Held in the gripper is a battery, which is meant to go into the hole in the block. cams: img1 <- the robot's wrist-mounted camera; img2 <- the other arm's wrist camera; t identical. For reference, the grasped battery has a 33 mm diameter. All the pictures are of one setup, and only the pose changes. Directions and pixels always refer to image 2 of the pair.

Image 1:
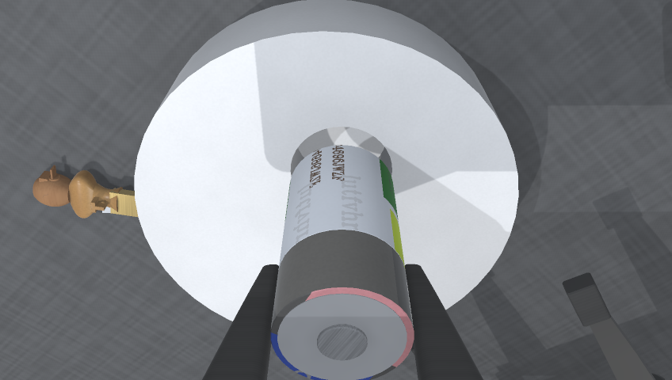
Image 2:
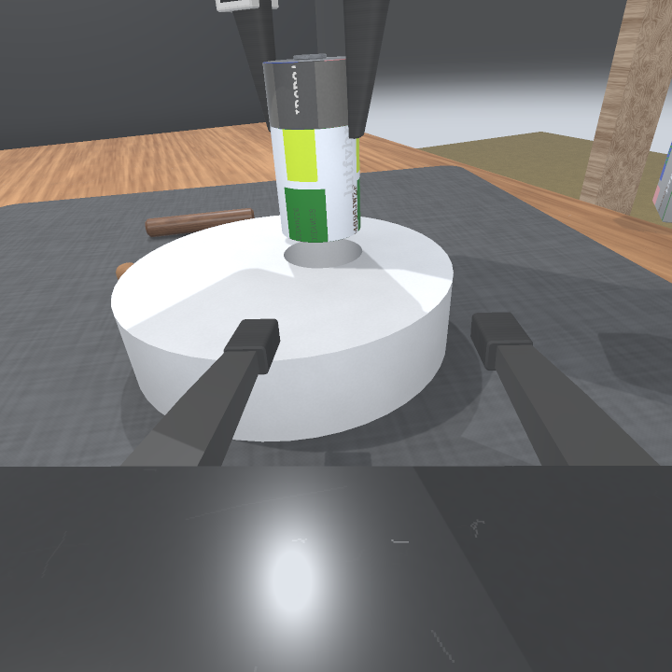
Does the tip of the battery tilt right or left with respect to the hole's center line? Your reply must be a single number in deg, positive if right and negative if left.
0
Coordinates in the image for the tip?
(321, 228)

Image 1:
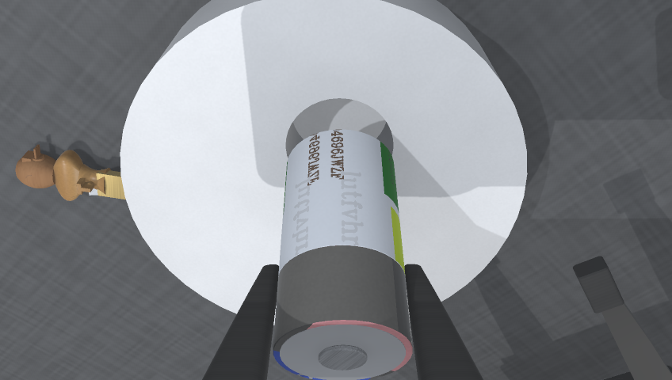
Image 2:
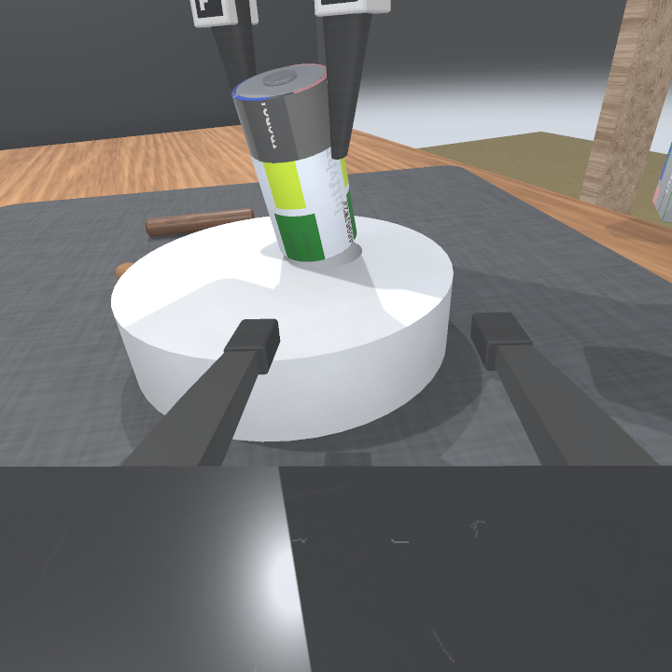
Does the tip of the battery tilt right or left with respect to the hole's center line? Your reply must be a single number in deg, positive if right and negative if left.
8
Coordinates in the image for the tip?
(317, 238)

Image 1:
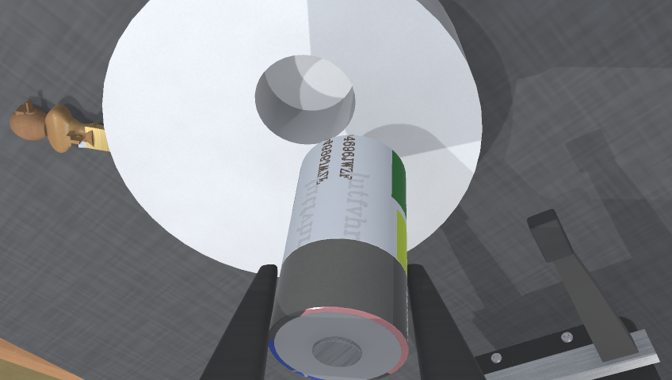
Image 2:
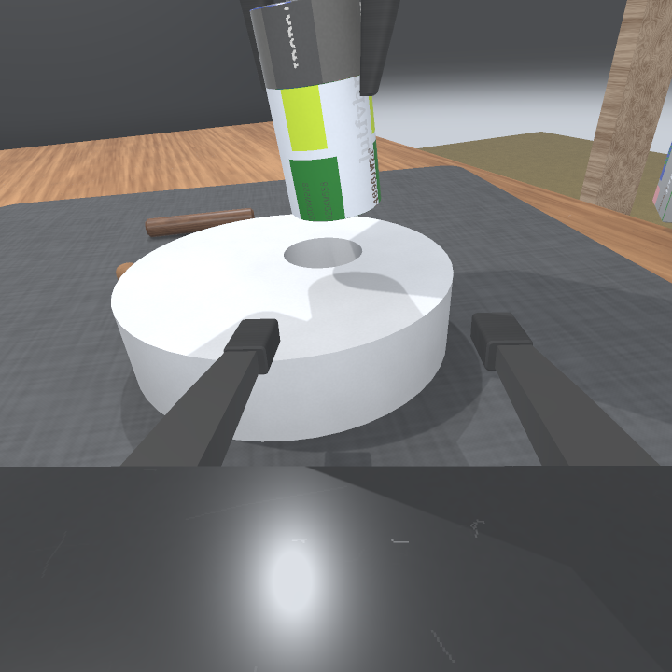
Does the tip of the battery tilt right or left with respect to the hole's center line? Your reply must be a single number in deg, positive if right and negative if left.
6
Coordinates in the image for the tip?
(336, 204)

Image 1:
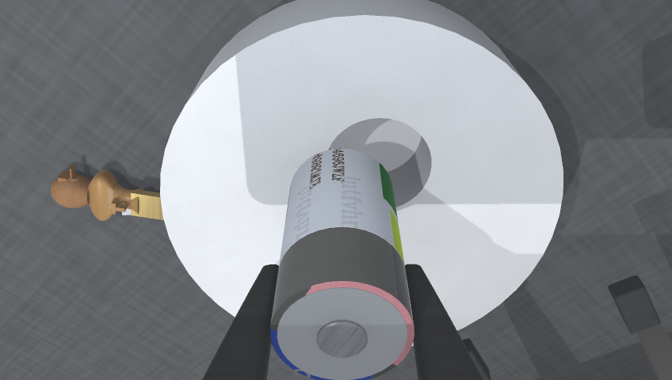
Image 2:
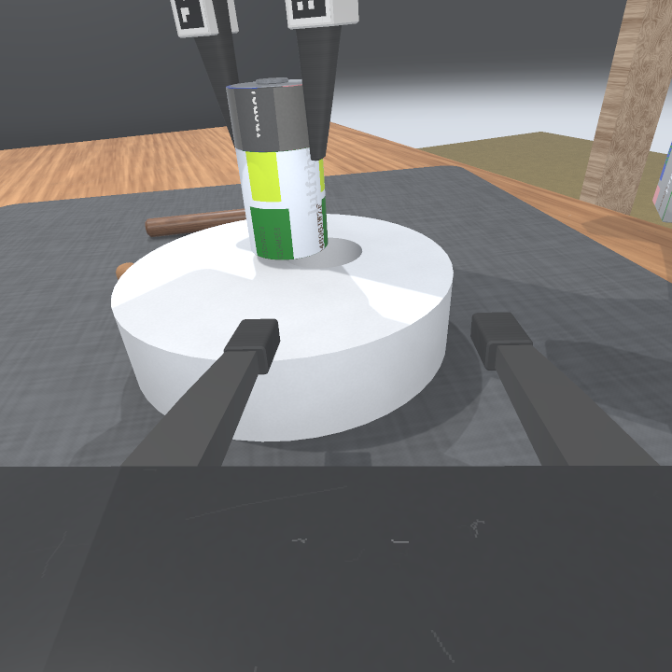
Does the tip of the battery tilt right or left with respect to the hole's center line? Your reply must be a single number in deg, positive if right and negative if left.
0
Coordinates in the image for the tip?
(289, 245)

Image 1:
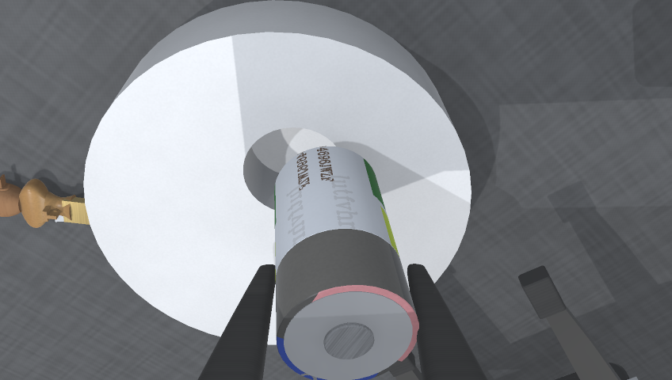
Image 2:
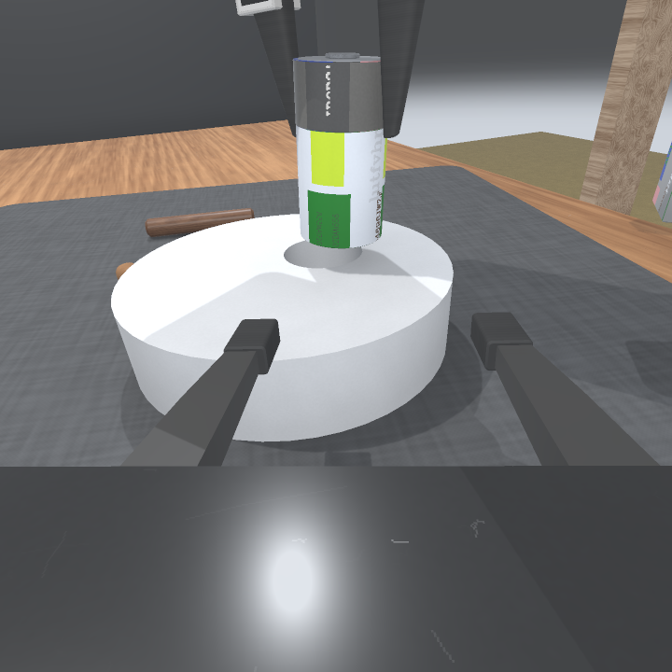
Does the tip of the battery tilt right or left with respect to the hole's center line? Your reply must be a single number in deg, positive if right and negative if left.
-3
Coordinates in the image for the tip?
(341, 232)

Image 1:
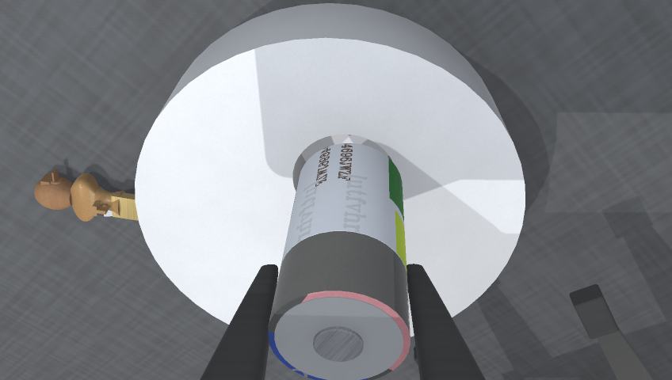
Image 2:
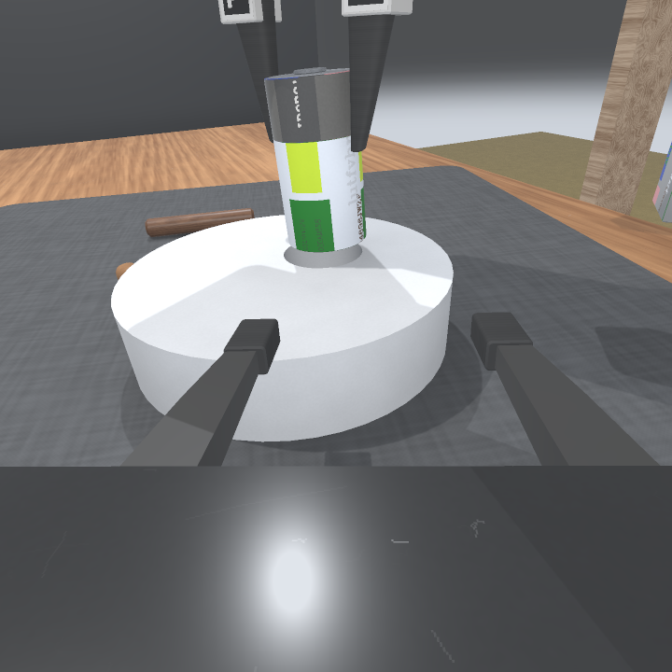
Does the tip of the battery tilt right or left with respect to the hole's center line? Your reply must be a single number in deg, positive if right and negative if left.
2
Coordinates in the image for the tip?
(327, 237)
